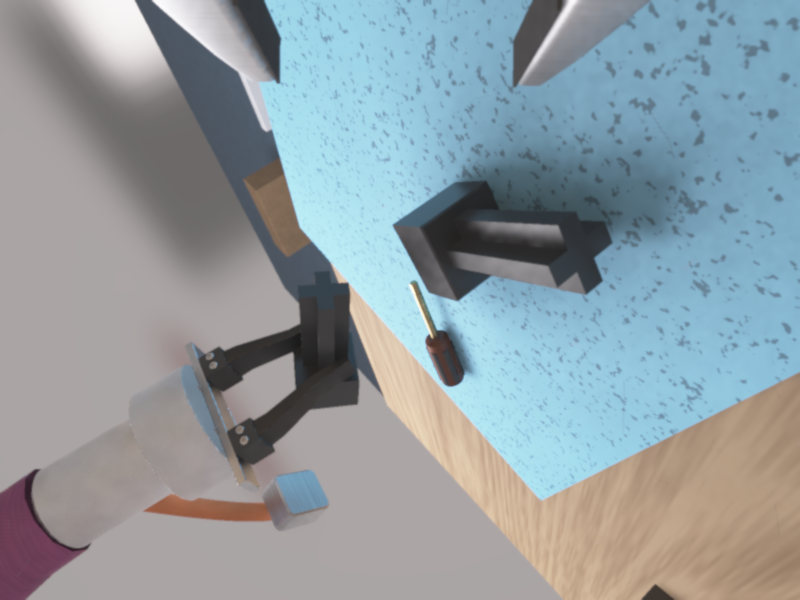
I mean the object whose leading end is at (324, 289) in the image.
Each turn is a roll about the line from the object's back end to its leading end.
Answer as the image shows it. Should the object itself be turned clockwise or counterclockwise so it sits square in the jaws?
counterclockwise

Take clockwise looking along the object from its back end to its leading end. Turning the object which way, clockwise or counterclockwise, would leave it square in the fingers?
clockwise

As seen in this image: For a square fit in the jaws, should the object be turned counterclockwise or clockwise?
counterclockwise
